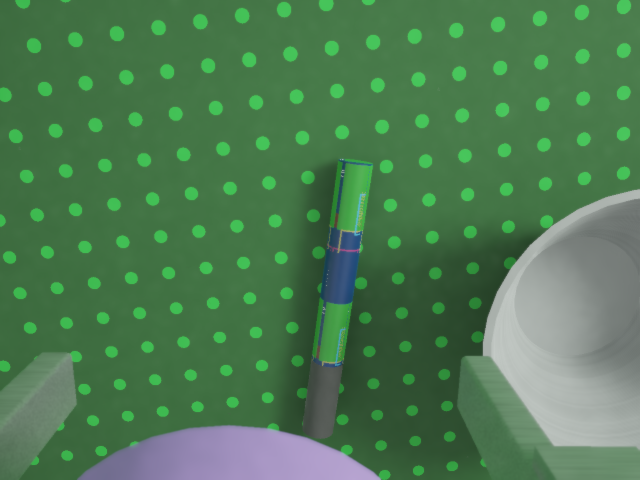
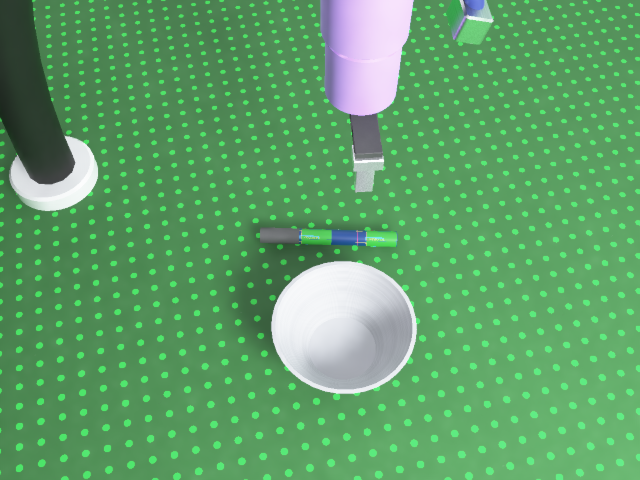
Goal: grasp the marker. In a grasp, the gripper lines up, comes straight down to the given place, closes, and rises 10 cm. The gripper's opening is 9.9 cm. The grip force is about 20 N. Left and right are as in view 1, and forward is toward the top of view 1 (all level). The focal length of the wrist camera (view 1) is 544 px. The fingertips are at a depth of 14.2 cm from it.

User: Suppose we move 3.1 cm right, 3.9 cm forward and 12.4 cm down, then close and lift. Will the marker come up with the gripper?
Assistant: Yes.
